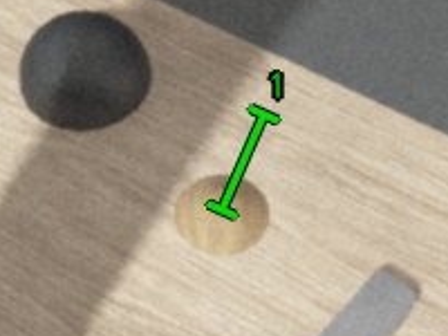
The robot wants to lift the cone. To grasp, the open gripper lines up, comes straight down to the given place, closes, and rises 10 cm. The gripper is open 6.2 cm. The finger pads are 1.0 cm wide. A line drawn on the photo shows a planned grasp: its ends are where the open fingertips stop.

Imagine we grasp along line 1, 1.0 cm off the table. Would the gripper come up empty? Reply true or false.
true
